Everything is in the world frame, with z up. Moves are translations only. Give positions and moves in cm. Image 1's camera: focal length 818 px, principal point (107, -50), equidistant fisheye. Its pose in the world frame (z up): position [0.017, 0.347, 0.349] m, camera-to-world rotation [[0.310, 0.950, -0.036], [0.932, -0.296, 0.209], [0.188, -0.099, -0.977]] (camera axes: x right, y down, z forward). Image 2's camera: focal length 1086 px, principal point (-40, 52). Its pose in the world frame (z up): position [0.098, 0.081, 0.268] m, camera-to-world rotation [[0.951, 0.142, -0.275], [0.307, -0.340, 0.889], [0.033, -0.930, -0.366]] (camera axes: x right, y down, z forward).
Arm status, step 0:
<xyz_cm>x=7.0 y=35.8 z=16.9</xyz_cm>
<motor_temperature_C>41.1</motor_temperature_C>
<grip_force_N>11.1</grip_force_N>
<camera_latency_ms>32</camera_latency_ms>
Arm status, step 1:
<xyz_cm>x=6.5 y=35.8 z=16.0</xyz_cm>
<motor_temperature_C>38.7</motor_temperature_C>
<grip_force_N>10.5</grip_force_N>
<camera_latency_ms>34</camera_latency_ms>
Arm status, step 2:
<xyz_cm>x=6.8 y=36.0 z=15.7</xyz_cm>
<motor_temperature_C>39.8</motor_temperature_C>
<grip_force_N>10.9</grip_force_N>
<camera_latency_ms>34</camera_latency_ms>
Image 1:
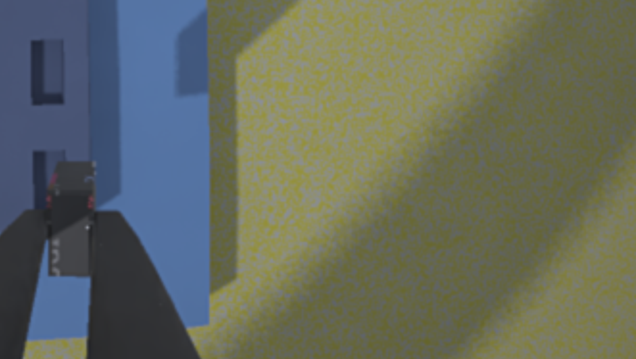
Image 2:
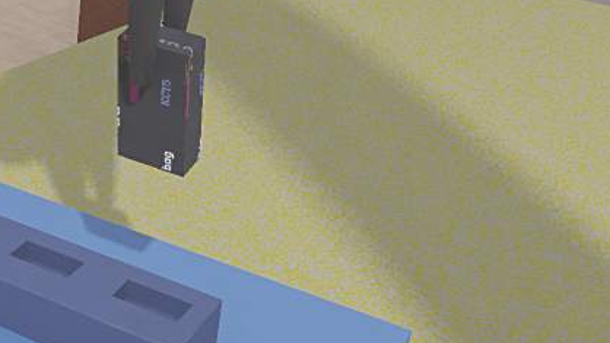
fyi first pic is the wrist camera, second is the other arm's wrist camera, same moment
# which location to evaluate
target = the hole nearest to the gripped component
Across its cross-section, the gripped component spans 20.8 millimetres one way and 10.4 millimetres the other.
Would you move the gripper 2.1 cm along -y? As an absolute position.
x=6.8 y=33.9 z=15.7
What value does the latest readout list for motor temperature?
39.8 C
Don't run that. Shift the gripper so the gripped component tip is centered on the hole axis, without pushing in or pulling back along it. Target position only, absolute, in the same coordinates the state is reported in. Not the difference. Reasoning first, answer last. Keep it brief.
Now at x=6.8 y=36.0 z=15.7
Move by x=0.3 y=-0.3 z=0.0
x: 6.8 + 0.3 = 7.1
y: 36.0 - 0.3 = 35.7
z: 15.7 + 0.0 = 15.7
=> x=7.1 y=35.7 z=15.7
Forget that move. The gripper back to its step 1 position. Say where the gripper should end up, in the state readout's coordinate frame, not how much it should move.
x=6.5 y=35.8 z=16.0
